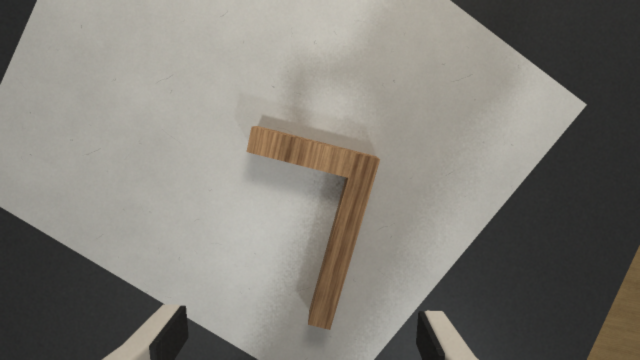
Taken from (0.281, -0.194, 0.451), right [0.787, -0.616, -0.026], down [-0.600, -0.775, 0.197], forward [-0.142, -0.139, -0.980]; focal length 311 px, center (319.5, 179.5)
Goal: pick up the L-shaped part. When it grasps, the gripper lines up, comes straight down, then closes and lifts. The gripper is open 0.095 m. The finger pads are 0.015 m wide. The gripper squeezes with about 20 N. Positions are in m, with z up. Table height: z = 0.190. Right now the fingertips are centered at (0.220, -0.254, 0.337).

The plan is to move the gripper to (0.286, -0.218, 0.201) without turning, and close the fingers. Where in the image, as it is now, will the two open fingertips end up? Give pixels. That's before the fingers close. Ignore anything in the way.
(292, 136) and (411, 138)

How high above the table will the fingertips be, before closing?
0.011 m

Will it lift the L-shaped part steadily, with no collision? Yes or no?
No

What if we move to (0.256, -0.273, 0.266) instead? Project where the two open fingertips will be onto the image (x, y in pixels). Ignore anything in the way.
(298, 241) and (450, 244)

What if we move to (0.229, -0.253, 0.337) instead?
(202, 309) and (434, 314)

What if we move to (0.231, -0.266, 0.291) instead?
(252, 274) and (422, 277)

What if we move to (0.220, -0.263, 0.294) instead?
(233, 283) and (404, 287)
